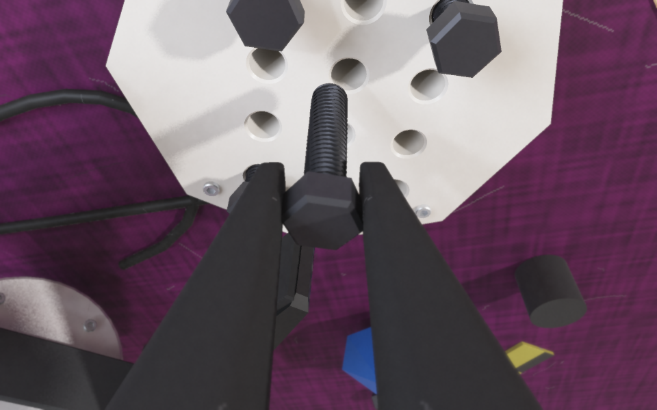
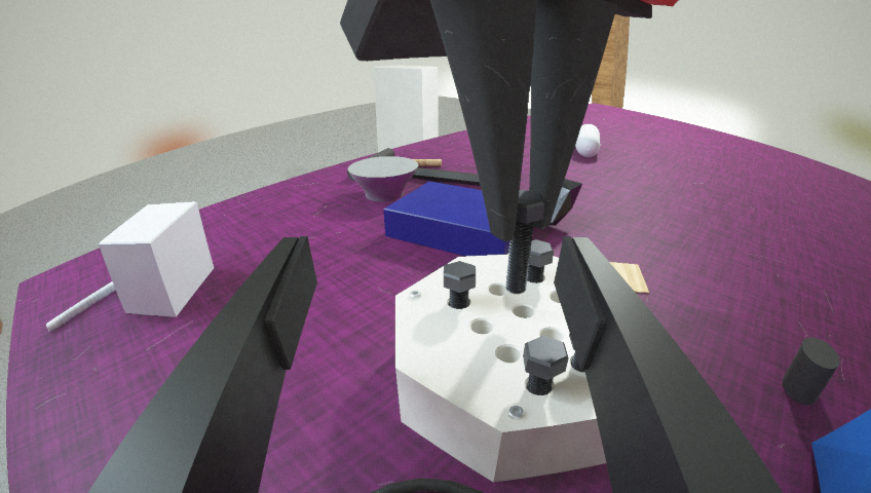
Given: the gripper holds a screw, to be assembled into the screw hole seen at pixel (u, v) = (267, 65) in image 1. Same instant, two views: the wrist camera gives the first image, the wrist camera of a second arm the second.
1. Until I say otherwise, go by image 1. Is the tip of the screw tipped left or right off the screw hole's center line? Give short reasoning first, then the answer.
Tip at (329, 98)
30 mm back along its center line: (324, 196)
If it were straight, that would be at (330, 191)
The difference has a component of 5.5 px left
At about 5.77 px/mm, that's 5.5 / 5.77 = 1.0 mm
Its back end leans asin(1.0 / 30) = 2° that way, so its tip points right
=> right
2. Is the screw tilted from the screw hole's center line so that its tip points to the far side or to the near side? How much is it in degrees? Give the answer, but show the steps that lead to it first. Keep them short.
If it were straight, the screw would be seen about 32° from end-on
It's seen about 34° from end-on
Its back end leans 34 - 32 = 2° to the far side, so its tip points to the near side
=> 2° to the near side
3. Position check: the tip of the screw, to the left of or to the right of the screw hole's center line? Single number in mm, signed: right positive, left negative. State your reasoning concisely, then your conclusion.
Tip at (329, 98), screw hole at (267, 65)
Gap along the axis ≈ 11.8 mm
Pushed straight in, it lands at (329, 71)
Its miss has a component of 62.7 px right
Scale that way ≈ 4.29 px/mm
Offset = 62.7 / 4.29 = 14.6 mm
=> 14.6
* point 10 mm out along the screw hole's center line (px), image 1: (262, 87)
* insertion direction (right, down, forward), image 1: [0.00, -0.70, 0.71]
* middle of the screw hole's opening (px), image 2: (482, 325)
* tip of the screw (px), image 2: (515, 288)
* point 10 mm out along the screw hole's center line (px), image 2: (483, 304)
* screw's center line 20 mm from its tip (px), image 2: (520, 242)
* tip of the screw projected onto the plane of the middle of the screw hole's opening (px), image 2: (513, 313)
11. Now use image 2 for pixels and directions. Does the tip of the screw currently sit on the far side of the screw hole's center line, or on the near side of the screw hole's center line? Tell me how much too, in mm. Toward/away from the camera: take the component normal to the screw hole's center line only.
9.3 mm to the far side
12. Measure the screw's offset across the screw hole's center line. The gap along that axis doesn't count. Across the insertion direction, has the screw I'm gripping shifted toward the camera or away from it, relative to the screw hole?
It has shifted away from the camera.
